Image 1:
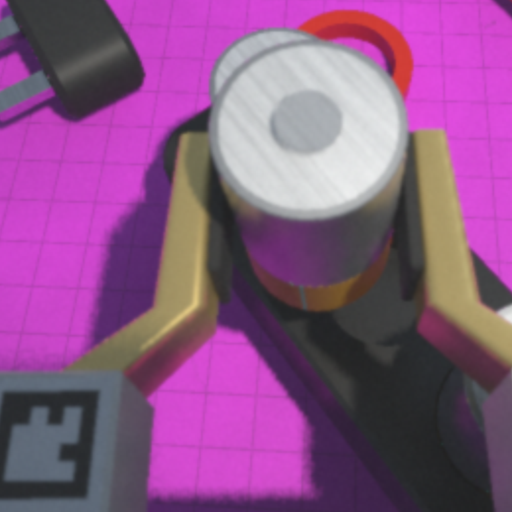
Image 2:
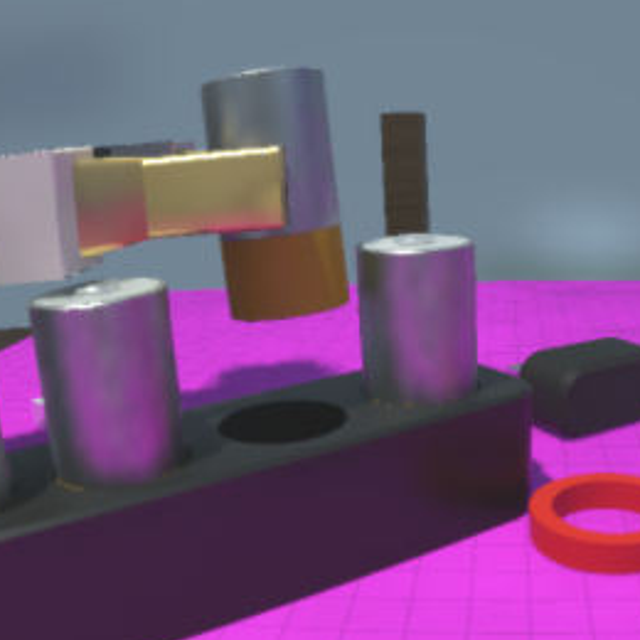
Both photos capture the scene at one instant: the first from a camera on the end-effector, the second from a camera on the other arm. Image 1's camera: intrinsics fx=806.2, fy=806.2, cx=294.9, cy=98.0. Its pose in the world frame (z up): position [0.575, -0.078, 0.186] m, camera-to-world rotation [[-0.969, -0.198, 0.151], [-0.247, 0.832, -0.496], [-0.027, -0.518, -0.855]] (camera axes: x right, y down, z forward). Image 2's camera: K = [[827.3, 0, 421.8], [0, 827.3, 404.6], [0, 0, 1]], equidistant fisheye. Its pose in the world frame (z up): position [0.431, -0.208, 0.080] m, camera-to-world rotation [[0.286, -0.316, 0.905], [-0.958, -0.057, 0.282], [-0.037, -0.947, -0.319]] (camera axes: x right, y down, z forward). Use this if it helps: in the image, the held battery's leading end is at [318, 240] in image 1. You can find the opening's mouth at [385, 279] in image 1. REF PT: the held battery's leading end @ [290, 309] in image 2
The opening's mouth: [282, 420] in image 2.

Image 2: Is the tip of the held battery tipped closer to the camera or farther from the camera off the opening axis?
Closer

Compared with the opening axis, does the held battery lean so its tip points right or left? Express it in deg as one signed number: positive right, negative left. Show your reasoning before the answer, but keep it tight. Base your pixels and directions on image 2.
Tip at [290, 309]
50 mm back along its center line: [261, 77]
If it were straight, that would be at [275, 75]
The difference has a component of 14.6 px left
At about 4.82 px/mm, that's 14.6 / 4.82 = 3.0 mm
Its upper end leans asin(3.0 / 50) = 3° that way, so its tip points right
=> 3

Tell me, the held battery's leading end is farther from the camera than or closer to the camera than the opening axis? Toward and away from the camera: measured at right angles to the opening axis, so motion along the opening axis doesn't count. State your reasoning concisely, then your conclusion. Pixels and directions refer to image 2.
Image 2: tip at [290, 309], opening at [282, 420]
Image 1: tip at [318, 240], opening at [385, 279]
Let g be the gap along the axis, d the offset away from image 2's camera, and s the offset to the right in image 2
s ≈ 3.7 mm
In image 2 it looks 23.6 mm out along the axis: 0.95 g + 0.33 d = 23.6
In image 1 it looks -13.4 mm across the axis (right is positive): -0.89 d - 0.46 s = -13.4
Solving: g = 20.3 mm, d = 13.1 mm
=> Farther
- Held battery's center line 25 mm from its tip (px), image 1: [314, 192]
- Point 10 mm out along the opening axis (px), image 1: [389, 262]
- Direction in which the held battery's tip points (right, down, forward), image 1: [0.05, 0.46, 0.89]
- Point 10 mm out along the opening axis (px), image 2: [278, 374]
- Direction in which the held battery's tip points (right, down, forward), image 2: [0.10, 0.95, 0.29]
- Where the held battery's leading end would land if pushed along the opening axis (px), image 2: [298, 399]
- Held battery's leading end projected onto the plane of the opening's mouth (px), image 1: [318, 276]

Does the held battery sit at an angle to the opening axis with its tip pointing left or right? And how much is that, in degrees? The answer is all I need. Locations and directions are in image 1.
1 deg right

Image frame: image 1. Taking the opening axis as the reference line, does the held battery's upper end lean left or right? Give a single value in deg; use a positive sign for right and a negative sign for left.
-1
